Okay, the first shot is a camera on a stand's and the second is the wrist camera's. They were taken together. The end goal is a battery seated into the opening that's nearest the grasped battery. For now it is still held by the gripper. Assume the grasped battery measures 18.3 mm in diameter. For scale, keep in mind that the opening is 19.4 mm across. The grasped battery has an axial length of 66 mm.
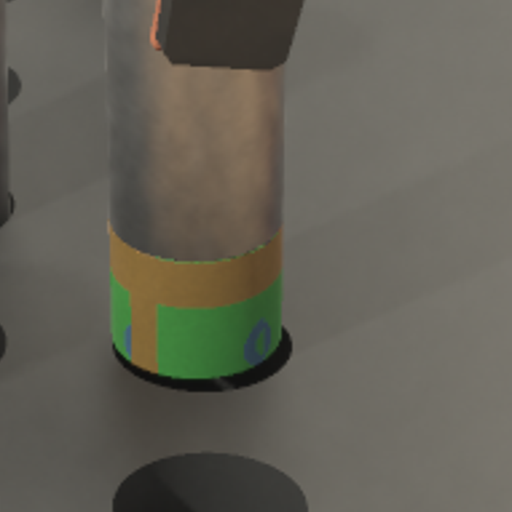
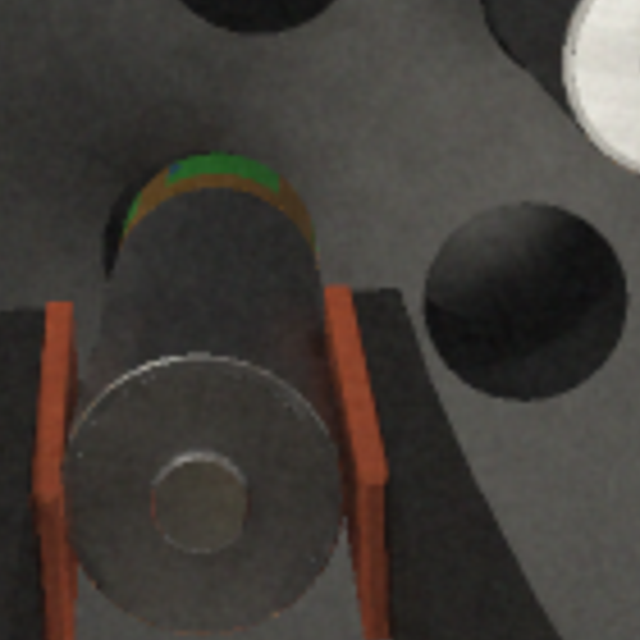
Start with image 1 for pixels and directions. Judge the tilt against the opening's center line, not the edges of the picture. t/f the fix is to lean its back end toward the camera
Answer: false
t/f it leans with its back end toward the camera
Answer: true
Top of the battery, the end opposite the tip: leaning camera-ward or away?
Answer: Camera-ward
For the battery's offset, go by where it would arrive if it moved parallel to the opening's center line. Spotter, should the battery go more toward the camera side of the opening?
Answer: Yes
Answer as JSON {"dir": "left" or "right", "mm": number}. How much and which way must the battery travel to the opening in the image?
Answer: {"dir": "right", "mm": 0.6}
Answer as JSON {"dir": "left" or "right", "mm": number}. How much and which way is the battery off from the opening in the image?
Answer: {"dir": "left", "mm": 0.6}
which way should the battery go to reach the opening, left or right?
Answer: right
